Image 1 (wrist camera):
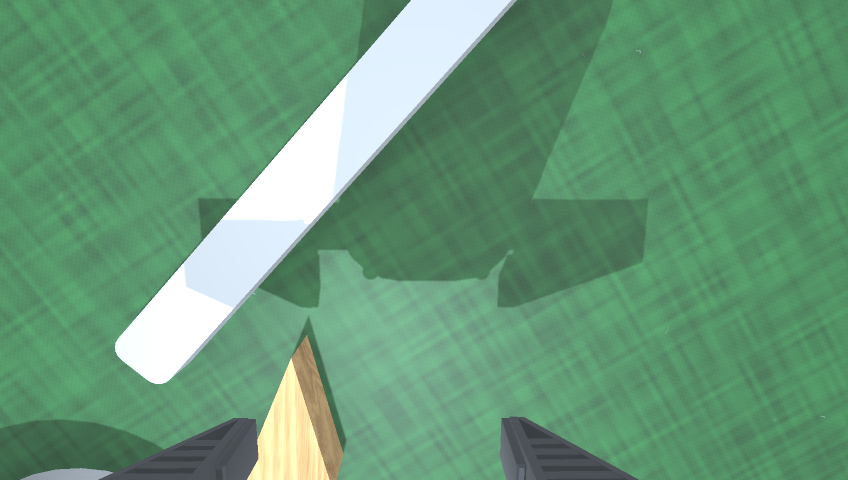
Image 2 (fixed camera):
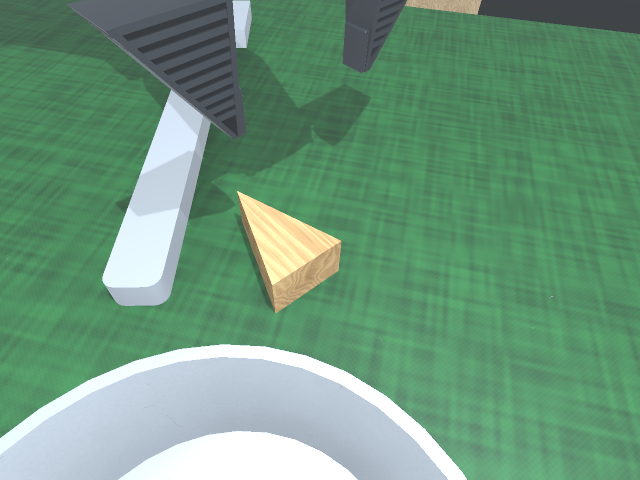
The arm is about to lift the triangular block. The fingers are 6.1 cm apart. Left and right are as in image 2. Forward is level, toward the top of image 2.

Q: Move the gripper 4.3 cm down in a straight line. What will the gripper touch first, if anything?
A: The triangular block
